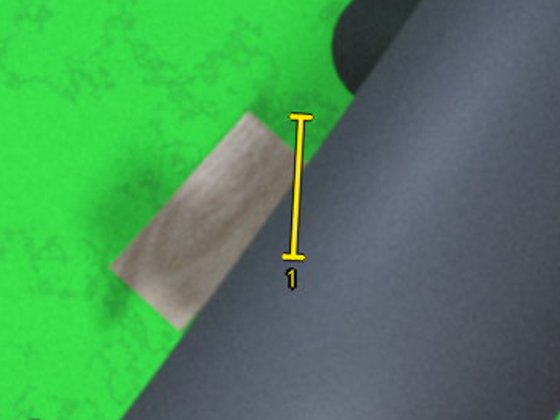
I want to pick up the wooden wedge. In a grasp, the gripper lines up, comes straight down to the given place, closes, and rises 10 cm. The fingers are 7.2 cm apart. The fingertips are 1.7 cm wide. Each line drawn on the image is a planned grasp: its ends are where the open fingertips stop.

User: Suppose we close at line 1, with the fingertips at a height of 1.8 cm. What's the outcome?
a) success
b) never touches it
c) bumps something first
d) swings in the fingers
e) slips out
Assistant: e
